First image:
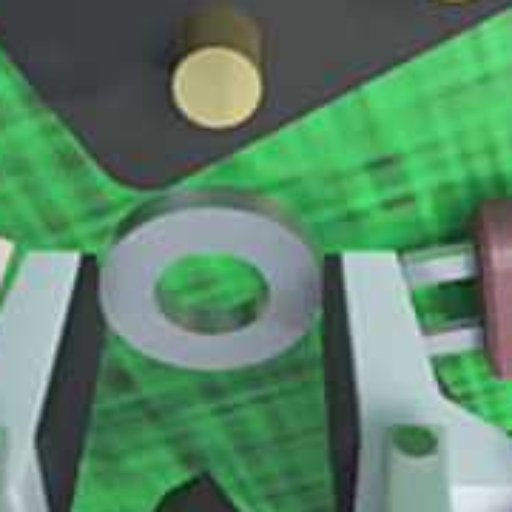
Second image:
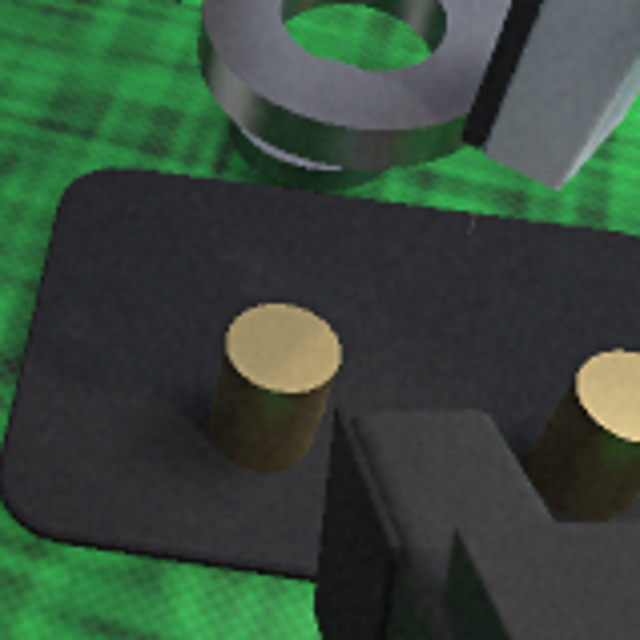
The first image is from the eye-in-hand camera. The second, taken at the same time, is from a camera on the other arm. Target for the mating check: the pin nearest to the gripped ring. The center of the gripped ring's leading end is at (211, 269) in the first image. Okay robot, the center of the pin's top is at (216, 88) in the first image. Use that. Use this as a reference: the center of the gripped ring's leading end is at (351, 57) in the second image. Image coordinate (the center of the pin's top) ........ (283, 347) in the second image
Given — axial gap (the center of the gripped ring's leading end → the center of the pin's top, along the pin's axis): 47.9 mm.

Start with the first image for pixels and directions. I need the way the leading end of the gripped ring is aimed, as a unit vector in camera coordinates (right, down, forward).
[-0.04, -0.71, 0.71]

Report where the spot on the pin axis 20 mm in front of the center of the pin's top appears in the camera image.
(214, 147)

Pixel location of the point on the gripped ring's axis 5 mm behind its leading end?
(211, 294)

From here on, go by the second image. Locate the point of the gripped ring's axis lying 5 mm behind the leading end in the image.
(362, 16)

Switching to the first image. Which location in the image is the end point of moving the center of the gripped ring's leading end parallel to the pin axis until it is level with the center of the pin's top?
(218, 105)

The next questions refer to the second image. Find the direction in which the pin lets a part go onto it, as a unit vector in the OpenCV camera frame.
[-0.03, 0.58, 0.81]

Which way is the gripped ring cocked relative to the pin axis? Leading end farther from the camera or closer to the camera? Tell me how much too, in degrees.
Farther, 4.6°

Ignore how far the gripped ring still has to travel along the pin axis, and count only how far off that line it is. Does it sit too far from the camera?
No.

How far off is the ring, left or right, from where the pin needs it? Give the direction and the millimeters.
1.2 mm left

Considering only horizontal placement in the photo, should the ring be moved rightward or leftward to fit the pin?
It should be moved rightward.

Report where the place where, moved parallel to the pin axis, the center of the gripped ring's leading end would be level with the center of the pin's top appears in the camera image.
(270, 362)
